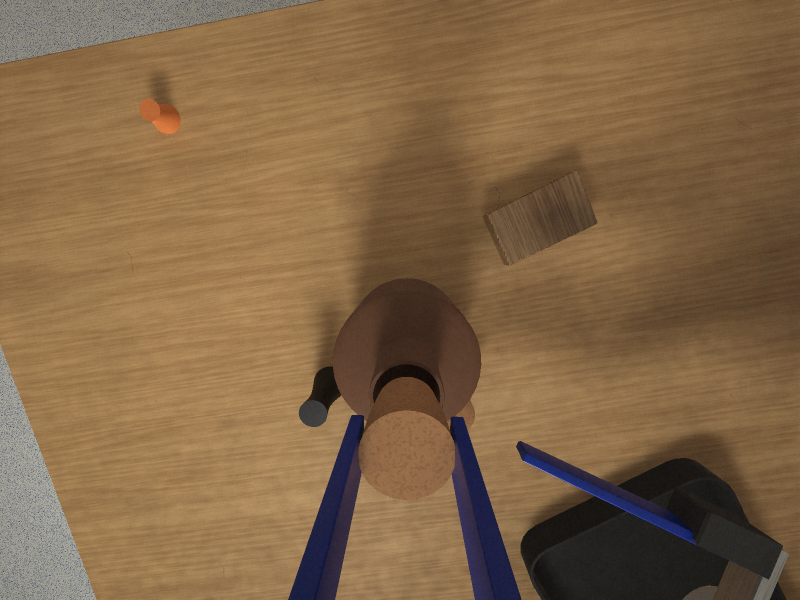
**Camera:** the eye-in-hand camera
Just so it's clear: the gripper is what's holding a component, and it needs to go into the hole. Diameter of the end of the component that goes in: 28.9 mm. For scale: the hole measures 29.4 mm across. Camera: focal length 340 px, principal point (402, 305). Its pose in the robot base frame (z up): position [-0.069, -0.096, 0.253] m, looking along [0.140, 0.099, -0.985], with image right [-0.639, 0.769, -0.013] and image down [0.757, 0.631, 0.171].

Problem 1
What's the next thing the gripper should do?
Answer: It's lined up and straight, so push it straight in.

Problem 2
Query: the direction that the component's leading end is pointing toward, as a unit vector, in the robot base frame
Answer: [0.00, 0.00, -1.00]

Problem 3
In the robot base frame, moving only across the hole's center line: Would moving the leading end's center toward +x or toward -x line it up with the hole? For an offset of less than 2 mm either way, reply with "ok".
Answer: ok

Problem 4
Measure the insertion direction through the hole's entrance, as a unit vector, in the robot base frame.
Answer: [0.00, 0.00, -1.00]

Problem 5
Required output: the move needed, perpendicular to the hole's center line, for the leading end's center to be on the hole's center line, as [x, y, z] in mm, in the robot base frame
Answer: [0.1, 0.0, 0.0]

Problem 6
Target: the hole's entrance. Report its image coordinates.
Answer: (406, 396)

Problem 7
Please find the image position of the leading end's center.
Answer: (406, 405)

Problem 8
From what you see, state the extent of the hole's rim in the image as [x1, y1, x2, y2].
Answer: [373, 364, 440, 427]

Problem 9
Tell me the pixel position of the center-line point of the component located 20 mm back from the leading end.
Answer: (406, 431)

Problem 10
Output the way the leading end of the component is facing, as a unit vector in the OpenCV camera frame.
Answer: [0.01, -0.17, 0.99]

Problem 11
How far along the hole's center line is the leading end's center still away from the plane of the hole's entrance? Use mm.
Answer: 8.6 mm

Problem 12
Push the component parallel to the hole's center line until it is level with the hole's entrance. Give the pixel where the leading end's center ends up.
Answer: (406, 396)

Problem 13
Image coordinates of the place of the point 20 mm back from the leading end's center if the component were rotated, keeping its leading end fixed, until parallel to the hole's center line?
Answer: (406, 431)
